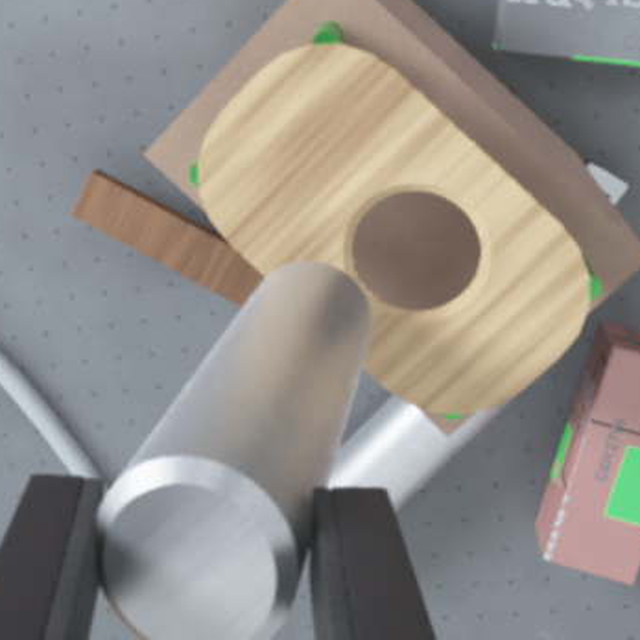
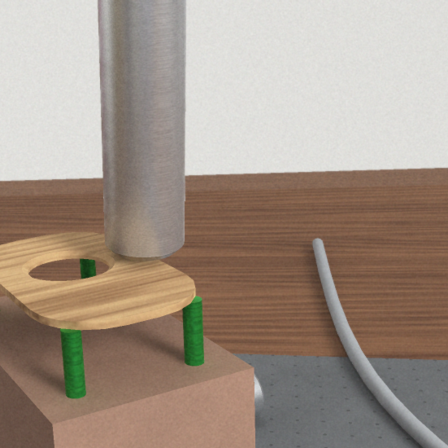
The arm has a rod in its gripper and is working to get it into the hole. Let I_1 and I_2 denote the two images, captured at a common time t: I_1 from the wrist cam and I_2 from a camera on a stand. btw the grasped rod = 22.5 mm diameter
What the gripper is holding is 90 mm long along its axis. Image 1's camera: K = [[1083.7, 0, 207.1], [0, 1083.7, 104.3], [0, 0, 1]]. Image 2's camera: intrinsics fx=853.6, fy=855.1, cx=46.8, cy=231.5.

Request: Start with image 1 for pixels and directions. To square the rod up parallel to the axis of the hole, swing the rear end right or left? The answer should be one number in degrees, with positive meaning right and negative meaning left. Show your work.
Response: Tip at [311, 318]
50 mm back along its center line: [260, 422]
If it were straight, that would be at [286, 454]
The difference has a component of 28.2 px left
At about 7.24 px/mm, that's 28.2 / 7.24 = 3.9 mm
Its rear end leans asin(3.9 / 50) = 4° that way, so its tip points right
So: +4
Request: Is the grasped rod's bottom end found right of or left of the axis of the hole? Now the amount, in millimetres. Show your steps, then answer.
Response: Tip at [311, 318], hole at [416, 254]
Gap along the axis ≈ 2.3 mm
Pushed straight in, it lands at [312, 313]
Its miss has a component of 99.1 px left
Scale that way ≈ 5.54 px/mm
Offset = 99.1 / 5.54 = 17.9 mm
So: left, 17.9 mm
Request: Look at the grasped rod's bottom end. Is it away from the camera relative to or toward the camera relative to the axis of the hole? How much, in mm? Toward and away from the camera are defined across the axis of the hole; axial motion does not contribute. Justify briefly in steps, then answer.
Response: Image 1: tip at [311, 318], hole at [416, 254]
Image 2: tip at [144, 247], hole at [68, 264]
Let g be the gap along the axis, d the offset away from image 1's camera, and s the offset to the right in image 1
s ≈ -17.9 mm
In image 1 it looks 10.7 mm out along the axis: 0.32 g + 0.94 d + 0.13 s = 10.7
In image 2 it looks 3.2 mm out along the axis: 0.95 g + 0.28 d + 0.15 s = 3.2
Solving: g = 2.3 mm, d = 13.1 mm
So: away, 13.1 mm
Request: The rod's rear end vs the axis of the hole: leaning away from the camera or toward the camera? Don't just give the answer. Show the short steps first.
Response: Tip at [311, 318]
50 mm back along its center line: [260, 422]
If it were straight, that would be at [286, 454]
The difference has a component of 27.6 px toward the camera
At about 6.66 px/mm, that's 27.6 / 6.66 = 4.1 mm
Its rear end leans asin(4.1 / 50) = 5° that way, so its tip points away from the camera
So: toward
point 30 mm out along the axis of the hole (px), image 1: [420, 316]
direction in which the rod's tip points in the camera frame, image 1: [0.24, -0.10, 0.97]
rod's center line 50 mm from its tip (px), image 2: [142, 72]
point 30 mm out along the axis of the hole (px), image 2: [59, 160]
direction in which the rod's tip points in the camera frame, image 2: [0.05, 0.92, 0.39]
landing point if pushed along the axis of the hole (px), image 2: [144, 255]
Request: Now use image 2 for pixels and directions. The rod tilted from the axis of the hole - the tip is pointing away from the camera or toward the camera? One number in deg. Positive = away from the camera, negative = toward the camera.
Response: +6
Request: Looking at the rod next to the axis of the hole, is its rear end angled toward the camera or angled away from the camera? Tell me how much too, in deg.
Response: toward, 6°
